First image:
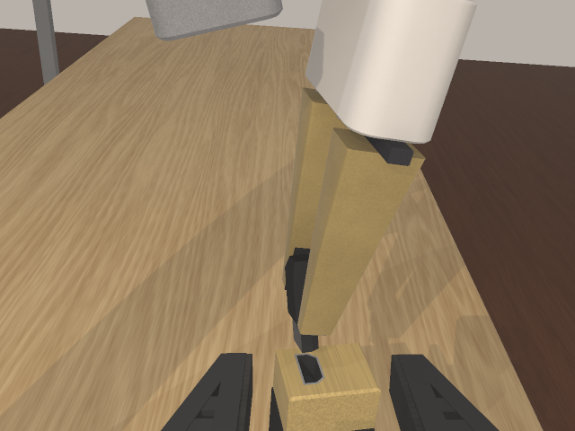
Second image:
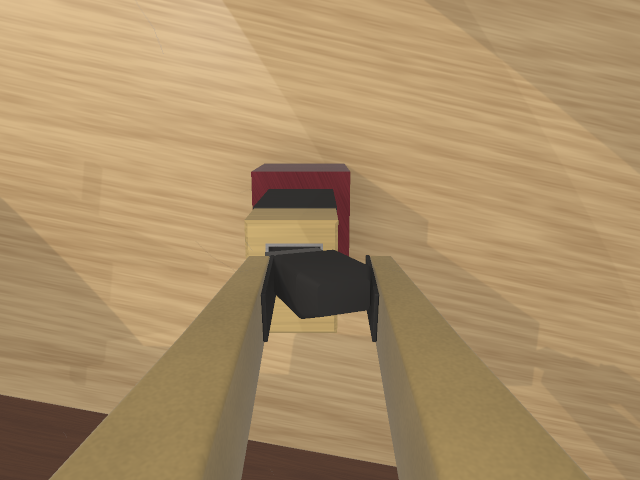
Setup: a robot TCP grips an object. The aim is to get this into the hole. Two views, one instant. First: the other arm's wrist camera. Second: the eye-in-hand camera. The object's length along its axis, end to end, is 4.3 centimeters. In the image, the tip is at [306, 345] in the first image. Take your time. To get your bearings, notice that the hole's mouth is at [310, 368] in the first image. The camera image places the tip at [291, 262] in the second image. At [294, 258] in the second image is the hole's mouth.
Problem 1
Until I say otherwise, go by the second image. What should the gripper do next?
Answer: Tilt the object's rear end 20 deg left and 8 deg to the far side, pivoting on its tip. Move the object 0.7 mm right and 3.0 mm to the far side. Then push it straight in.
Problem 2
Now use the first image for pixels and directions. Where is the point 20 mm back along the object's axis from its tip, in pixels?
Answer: [304, 305]
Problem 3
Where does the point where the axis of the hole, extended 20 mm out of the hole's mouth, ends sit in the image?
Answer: [313, 337]
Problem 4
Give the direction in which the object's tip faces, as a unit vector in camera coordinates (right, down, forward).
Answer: [0.07, 0.99, 0.14]
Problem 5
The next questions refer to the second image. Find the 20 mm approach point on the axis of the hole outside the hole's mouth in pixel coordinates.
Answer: [291, 274]
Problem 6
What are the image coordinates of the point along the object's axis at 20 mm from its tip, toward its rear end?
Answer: [312, 276]
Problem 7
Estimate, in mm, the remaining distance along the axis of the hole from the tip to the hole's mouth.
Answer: 15.4 mm
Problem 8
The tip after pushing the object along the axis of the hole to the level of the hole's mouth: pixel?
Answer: [294, 250]
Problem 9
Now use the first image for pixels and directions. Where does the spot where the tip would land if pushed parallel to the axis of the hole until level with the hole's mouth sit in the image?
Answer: [304, 368]
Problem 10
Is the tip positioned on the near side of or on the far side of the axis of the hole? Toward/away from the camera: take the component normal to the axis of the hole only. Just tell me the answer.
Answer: near side
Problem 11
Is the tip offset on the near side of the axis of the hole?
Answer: yes
